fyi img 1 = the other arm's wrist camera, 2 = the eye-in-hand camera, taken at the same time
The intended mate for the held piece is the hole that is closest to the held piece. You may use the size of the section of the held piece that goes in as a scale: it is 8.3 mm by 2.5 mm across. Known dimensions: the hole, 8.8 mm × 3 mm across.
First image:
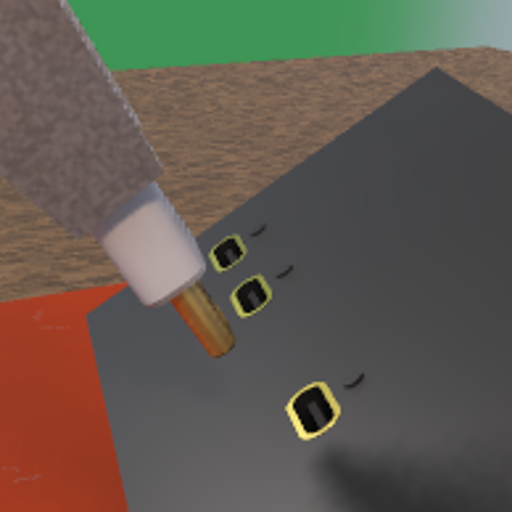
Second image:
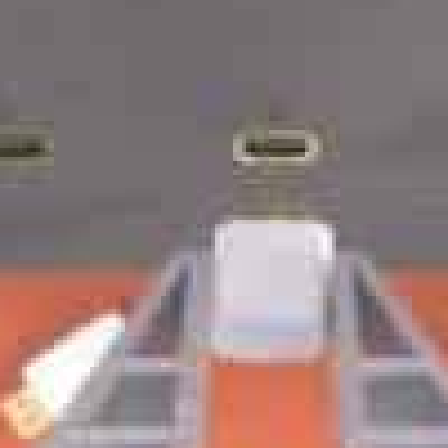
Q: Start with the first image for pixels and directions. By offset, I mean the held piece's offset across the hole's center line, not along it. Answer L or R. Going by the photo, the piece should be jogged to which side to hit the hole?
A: R

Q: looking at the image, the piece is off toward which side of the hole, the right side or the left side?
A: the left side
